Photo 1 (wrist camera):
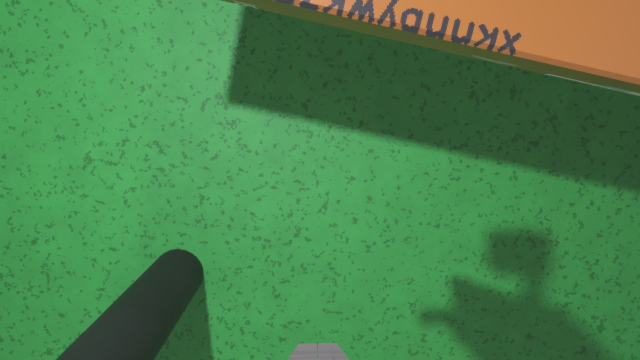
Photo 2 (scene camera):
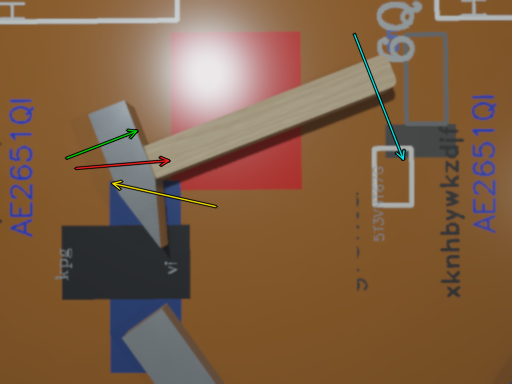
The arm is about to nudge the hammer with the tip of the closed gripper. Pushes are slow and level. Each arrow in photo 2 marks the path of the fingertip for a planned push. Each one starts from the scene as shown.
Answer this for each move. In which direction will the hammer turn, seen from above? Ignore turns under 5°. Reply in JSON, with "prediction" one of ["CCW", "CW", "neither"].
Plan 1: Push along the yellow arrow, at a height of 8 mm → {"prediction": "CW"}
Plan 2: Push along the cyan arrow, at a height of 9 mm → {"prediction": "CW"}
